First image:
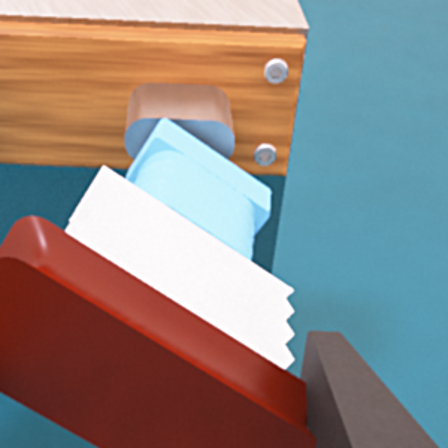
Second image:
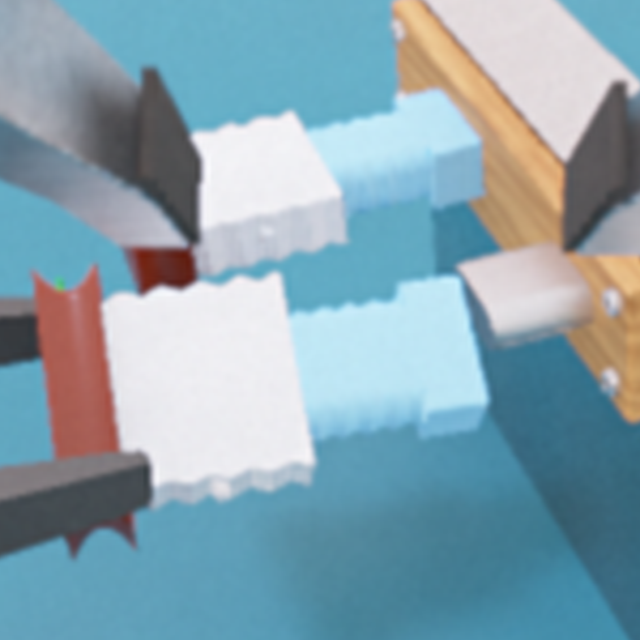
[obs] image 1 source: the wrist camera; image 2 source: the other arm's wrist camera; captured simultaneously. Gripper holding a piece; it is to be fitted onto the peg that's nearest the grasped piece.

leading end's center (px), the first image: (199, 181)
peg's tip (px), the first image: (179, 142)
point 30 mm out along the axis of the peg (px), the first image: (180, 215)
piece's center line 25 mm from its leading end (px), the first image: (186, 236)
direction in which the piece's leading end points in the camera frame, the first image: [0.14, -0.59, 0.79]
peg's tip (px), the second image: (473, 307)
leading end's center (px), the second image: (468, 352)
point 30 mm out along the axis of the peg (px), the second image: (316, 348)
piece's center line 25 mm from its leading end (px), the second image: (333, 372)
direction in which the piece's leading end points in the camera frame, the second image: [0.97, -0.14, 0.18]
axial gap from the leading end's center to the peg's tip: 3.0 mm
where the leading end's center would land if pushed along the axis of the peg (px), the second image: (483, 348)
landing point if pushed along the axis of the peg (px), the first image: (199, 174)
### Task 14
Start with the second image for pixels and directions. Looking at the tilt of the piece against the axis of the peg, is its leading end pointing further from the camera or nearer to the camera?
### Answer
nearer
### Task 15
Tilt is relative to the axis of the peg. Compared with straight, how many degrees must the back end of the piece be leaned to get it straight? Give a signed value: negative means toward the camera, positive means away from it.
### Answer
-3.3°
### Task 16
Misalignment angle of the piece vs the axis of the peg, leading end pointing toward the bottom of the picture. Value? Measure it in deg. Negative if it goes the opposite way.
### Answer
6.5
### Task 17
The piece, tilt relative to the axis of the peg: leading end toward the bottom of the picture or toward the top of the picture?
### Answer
down
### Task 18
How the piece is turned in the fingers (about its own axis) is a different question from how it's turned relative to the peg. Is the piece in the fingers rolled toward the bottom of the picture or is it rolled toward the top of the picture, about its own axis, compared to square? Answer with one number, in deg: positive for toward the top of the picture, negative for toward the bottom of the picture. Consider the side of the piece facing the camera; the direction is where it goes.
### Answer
-29.8
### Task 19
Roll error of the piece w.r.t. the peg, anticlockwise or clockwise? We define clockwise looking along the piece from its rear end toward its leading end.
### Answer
clockwise
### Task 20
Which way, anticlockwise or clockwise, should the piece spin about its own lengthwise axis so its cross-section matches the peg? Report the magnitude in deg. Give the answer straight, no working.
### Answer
29.7° anticlockwise
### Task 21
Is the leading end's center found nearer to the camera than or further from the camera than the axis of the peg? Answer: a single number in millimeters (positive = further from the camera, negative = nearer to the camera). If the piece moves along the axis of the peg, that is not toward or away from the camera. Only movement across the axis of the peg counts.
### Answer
0.6
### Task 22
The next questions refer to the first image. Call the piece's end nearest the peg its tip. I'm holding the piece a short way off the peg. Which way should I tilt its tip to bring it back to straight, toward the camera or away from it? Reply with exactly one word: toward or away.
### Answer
toward
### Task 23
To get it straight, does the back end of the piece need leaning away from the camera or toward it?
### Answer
Away from the camera
